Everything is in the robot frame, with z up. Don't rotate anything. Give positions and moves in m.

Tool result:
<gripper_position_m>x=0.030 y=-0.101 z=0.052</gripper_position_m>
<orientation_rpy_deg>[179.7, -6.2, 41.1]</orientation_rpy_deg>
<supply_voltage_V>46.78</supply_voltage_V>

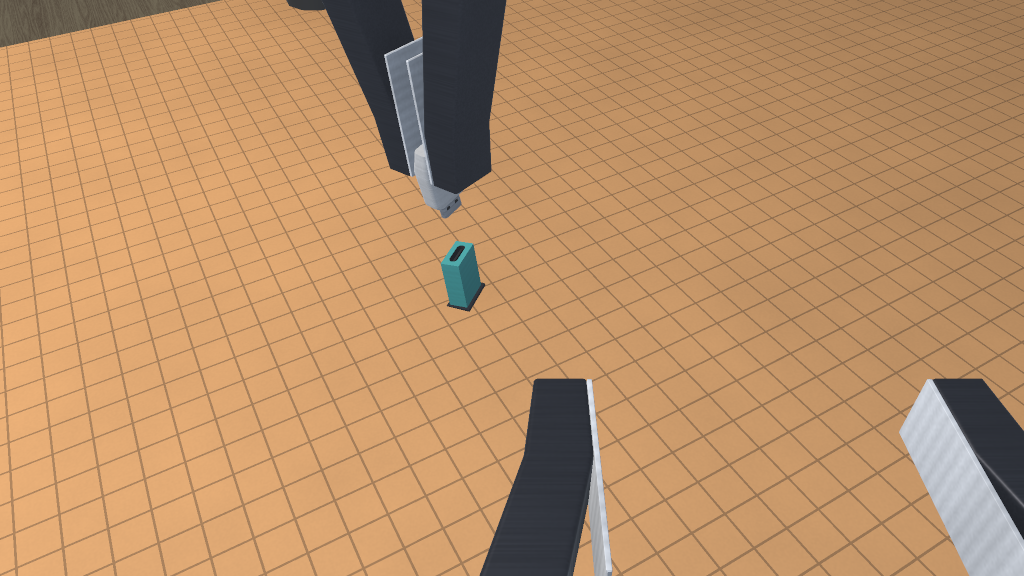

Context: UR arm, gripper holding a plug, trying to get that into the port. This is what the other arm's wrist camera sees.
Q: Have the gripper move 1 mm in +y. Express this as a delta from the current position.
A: x=0.000 y=0.001 z=0.000
